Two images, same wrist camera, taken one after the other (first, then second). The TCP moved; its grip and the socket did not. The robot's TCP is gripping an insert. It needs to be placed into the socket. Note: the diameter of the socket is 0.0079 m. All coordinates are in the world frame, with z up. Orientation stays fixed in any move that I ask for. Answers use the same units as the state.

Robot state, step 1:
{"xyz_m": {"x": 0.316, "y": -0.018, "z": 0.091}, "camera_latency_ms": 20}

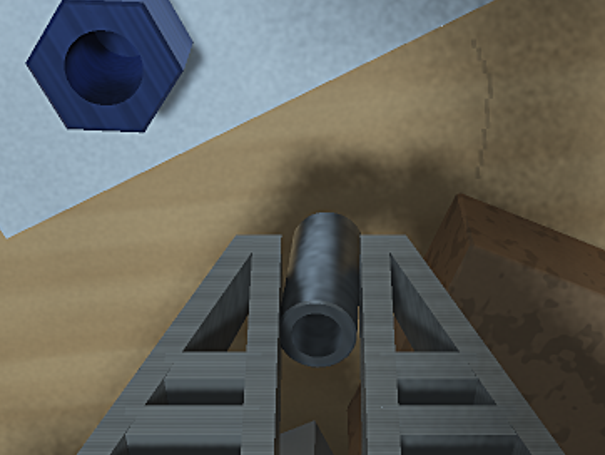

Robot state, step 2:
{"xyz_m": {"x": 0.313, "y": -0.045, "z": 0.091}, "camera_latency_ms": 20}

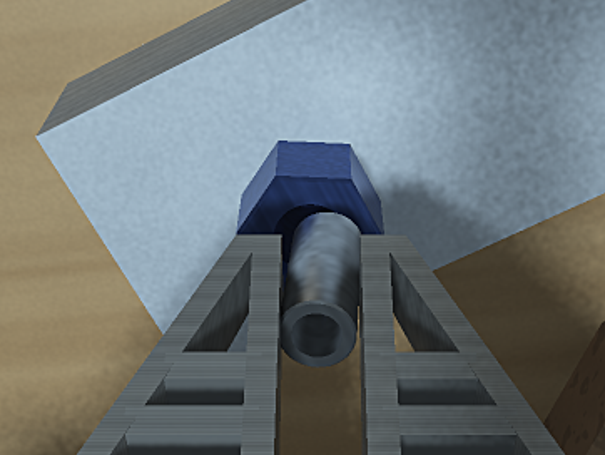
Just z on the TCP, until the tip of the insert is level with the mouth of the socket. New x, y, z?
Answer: {"x": 0.313, "y": -0.045, "z": 0.088}
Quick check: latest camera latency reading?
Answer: 20 ms
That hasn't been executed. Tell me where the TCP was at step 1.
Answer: {"x": 0.316, "y": -0.018, "z": 0.091}
